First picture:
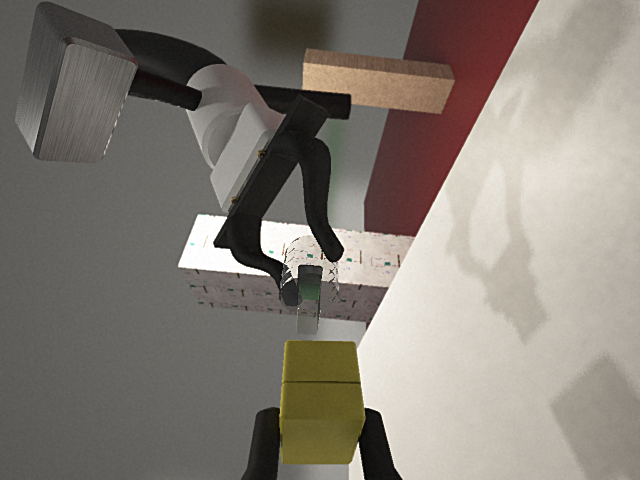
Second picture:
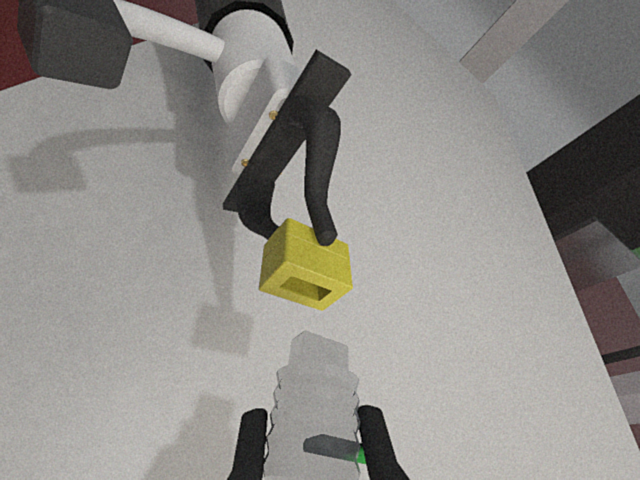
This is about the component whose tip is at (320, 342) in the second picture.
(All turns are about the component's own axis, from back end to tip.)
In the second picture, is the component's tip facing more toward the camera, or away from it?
Away
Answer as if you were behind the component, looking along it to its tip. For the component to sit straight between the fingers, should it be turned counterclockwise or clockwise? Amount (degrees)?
29° counterclockwise
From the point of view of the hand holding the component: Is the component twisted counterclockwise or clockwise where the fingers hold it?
Clockwise
